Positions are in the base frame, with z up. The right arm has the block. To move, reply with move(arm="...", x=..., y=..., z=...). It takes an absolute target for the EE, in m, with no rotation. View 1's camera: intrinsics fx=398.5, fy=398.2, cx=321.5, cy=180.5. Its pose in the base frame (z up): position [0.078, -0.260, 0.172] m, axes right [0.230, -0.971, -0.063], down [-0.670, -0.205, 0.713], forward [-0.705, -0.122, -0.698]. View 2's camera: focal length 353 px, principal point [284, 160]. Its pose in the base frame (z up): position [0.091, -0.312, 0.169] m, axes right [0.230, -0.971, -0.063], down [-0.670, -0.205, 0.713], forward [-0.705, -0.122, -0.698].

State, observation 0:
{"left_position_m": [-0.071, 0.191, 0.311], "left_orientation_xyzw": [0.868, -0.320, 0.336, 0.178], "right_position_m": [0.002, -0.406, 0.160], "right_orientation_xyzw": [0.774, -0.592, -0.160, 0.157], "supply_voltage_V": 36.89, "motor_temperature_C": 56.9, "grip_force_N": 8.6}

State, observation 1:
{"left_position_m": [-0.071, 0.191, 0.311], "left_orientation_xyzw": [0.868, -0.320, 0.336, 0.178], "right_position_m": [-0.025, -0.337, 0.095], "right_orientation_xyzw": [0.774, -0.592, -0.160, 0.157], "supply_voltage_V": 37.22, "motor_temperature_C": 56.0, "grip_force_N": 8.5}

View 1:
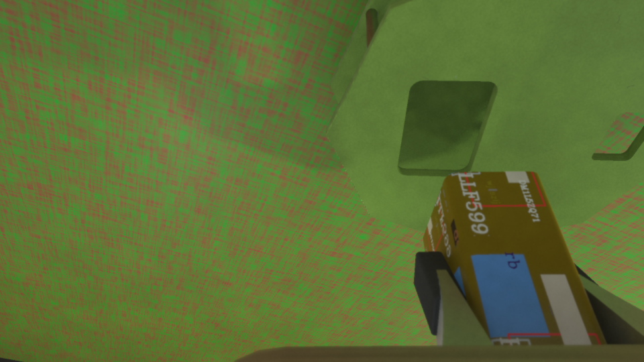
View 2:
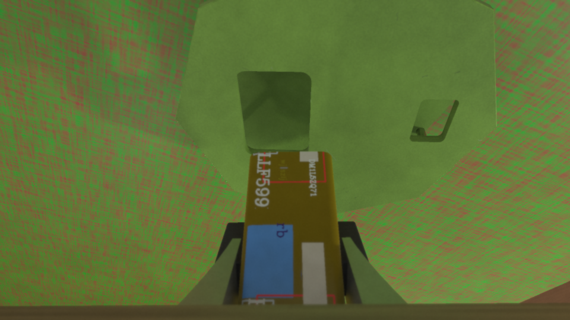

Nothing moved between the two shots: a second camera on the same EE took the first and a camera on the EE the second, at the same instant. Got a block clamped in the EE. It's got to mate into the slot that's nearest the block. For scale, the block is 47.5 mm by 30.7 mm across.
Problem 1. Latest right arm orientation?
[0.774, -0.592, -0.160, 0.157]
